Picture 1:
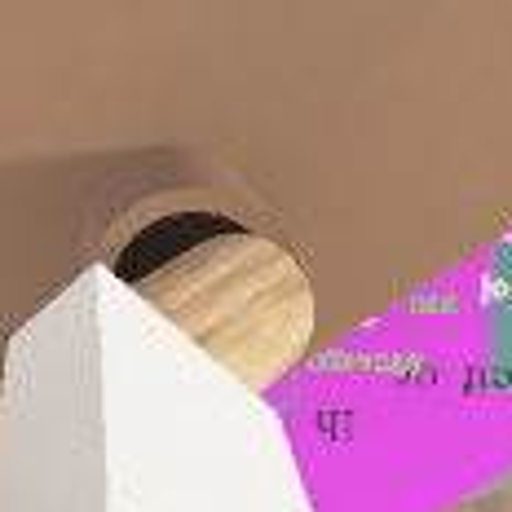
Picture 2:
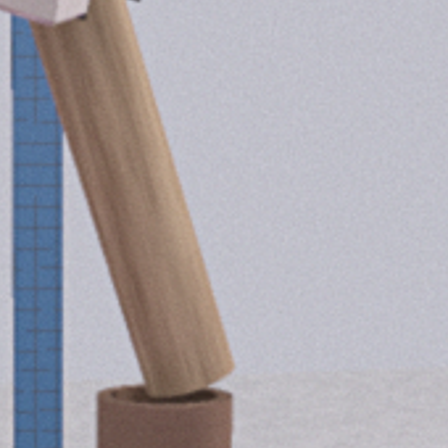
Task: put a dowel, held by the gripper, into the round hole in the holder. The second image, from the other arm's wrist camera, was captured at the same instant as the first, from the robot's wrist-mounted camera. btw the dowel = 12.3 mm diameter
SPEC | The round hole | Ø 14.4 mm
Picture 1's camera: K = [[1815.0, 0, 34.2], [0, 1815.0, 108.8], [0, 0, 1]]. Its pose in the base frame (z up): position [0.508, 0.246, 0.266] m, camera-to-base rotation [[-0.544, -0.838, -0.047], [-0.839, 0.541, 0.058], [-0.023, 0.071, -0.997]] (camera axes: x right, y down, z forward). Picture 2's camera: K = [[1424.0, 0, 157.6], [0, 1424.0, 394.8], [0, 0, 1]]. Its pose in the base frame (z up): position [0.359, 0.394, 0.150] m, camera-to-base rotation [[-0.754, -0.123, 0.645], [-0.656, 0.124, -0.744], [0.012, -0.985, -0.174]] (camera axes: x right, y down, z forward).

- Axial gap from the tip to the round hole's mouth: 2 mm
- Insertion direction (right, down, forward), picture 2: [-0.01, 0.98, 0.17]
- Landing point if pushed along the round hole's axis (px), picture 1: (237, 303)
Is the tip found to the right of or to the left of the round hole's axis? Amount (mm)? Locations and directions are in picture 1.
4 mm right
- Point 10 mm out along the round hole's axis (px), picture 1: (203, 320)
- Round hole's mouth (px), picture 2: (164, 394)
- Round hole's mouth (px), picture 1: (194, 297)
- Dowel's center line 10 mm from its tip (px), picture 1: (208, 333)
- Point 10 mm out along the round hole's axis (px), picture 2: (165, 320)
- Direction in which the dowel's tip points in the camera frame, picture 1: [0.34, -0.09, 0.94]
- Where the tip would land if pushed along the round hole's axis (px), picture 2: (190, 394)
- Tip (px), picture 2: (191, 378)
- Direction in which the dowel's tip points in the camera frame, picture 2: [0.29, 0.92, 0.27]
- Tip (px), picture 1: (239, 308)
